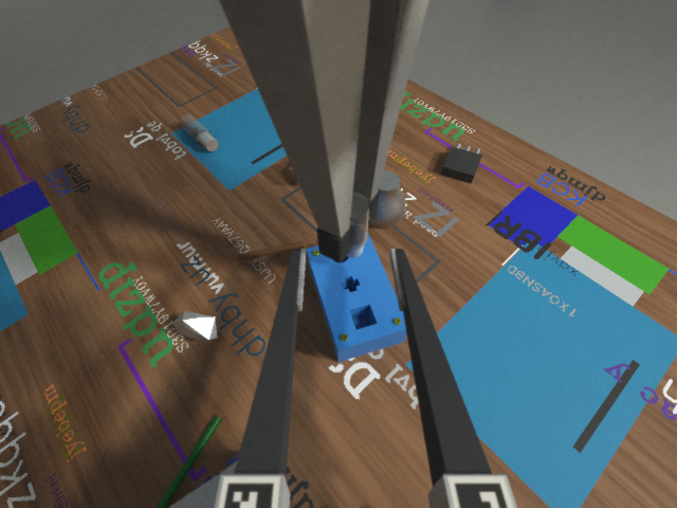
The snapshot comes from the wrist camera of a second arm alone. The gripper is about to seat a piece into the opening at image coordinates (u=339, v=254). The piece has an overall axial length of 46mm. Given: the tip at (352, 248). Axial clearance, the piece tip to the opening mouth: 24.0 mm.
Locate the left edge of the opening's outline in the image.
(330, 254)
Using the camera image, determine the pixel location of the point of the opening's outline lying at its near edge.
(339, 262)
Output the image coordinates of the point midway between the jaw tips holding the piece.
(349, 233)
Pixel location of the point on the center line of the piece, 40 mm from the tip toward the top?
(353, 211)
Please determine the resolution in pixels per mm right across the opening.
1.6
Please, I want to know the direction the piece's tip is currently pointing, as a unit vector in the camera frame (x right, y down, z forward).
[0.05, 0.38, 0.92]
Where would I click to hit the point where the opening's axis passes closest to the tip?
(339, 232)
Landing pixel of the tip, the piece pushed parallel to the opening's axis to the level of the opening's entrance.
(351, 270)
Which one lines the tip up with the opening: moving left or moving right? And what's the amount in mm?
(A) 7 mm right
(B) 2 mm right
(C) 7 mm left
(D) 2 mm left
C
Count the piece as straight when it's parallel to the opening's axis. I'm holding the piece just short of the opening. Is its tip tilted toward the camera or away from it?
Away from the camera.
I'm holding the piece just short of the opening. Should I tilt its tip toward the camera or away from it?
Toward the camera.
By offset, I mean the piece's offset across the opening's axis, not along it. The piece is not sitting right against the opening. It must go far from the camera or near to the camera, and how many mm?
Far from the camera, by 11 mm.
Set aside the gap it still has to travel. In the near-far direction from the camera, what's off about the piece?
It's too near the camera.
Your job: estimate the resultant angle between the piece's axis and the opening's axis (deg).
10 deg
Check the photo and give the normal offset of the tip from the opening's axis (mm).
14 mm
